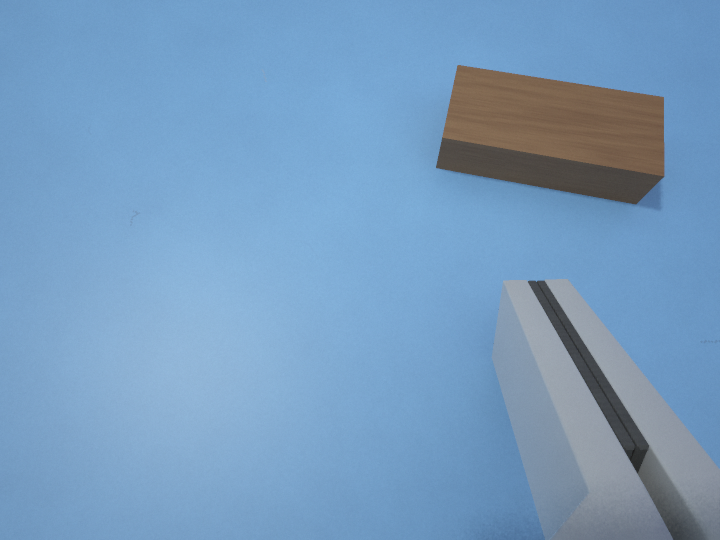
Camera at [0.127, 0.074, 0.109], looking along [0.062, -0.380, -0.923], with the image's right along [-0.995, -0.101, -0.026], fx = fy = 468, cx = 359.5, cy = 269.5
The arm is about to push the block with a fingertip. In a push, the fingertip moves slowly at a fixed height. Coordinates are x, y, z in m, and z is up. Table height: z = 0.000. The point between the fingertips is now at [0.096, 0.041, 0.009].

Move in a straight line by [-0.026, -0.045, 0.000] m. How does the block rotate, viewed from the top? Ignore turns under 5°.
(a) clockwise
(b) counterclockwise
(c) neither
b

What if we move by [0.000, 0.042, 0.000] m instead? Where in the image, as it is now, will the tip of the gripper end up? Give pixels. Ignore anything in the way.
[536, 539]

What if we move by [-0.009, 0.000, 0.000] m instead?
[570, 324]

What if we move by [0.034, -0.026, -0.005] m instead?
[382, 215]

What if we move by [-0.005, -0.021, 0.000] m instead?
[546, 236]

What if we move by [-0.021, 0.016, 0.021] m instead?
[697, 390]
